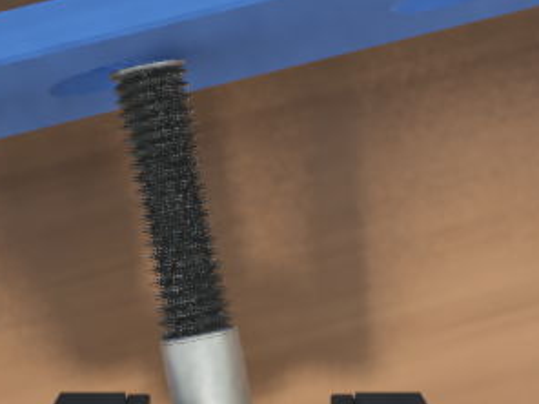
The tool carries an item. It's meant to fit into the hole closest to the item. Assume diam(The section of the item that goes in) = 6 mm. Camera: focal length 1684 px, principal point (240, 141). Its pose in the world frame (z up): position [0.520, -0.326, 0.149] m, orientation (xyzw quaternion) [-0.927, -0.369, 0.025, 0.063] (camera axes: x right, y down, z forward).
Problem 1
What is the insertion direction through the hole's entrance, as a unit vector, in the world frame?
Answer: [-0.84, 0.54, 0.00]
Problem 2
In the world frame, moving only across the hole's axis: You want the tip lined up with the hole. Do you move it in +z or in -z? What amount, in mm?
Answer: 3 mm -z
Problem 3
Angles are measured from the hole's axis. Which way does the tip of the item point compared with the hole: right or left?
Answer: Right
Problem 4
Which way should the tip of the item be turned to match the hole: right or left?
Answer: Left
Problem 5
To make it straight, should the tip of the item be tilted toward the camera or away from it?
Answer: The tip should be tilted 5° away from the camera.
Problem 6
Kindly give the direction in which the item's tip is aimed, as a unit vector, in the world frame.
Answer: [-0.81, 0.58, 0.09]
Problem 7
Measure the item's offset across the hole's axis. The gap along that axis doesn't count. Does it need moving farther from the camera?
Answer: Yes.
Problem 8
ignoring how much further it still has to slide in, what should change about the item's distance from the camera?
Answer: make it farther
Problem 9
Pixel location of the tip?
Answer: (146, 65)
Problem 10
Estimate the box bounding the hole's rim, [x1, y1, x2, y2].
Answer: [65, 64, 153, 90]
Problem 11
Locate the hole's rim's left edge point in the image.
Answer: (65, 88)
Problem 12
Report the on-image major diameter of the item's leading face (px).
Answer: 77
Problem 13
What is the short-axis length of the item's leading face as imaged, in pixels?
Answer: 8
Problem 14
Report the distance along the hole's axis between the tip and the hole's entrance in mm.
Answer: 0 mm
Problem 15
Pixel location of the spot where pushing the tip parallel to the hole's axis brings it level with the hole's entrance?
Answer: (145, 60)
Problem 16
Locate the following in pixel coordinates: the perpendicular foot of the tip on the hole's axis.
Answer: (110, 83)
